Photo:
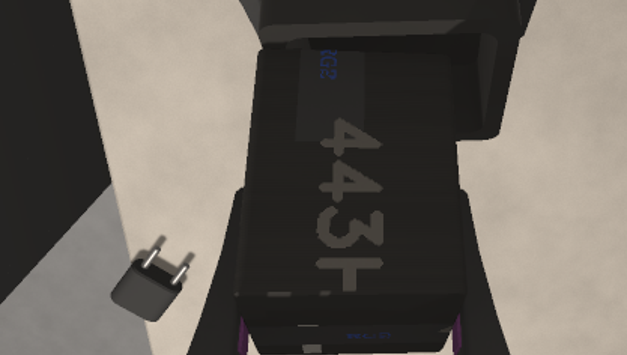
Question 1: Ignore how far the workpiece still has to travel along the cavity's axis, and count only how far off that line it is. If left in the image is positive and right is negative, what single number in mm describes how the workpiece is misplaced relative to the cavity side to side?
+9.5 mm
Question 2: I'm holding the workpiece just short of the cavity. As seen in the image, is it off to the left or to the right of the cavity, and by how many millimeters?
To the left, 9.5 mm
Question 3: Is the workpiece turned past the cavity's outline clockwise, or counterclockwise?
clockwise
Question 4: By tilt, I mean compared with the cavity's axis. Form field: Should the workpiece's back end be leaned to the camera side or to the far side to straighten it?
The back end should be leaned 5° to the far side.
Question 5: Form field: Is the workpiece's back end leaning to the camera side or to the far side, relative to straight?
The back end leans 5° to the camera side.
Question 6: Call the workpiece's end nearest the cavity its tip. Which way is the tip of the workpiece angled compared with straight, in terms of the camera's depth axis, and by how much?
Away from the camera, 5°
